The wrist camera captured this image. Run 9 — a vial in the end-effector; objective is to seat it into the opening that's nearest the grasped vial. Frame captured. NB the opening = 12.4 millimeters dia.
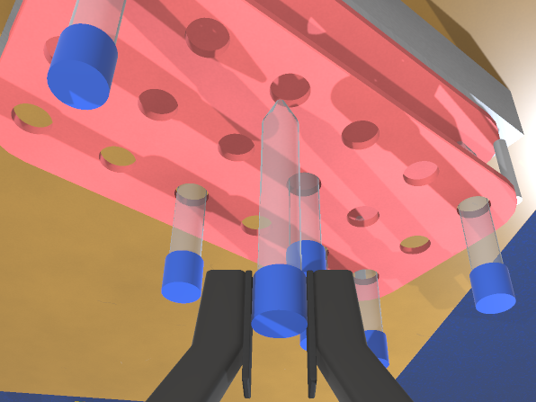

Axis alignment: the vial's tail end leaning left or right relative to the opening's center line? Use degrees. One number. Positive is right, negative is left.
-0.1
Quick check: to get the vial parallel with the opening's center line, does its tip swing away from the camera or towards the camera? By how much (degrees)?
towards, 0.2 degrees
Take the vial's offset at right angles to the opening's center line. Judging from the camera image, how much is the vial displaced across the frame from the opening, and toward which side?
2.9 mm toward the left
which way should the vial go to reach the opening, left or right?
right
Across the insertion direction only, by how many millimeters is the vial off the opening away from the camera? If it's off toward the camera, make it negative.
+0.9 mm
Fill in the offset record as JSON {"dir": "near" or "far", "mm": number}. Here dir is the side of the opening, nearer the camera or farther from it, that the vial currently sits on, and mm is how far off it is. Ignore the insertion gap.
{"dir": "far", "mm": 0.9}
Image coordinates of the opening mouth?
(290, 90)
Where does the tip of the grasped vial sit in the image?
(280, 103)
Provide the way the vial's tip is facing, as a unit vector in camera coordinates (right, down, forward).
[0.00, -0.84, 0.55]
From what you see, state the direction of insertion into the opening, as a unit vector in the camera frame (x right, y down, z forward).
[0.00, -0.84, 0.55]
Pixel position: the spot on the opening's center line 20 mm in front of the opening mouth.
(290, 137)
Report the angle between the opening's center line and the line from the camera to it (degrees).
38.6 degrees
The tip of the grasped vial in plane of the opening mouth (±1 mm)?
no
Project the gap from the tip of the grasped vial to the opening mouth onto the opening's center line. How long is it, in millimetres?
4.3 mm
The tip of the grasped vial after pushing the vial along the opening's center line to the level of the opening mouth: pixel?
(280, 93)
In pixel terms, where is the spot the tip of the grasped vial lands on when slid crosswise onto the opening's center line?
(290, 100)
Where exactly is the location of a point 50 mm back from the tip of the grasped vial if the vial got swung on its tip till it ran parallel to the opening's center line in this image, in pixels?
(280, 235)
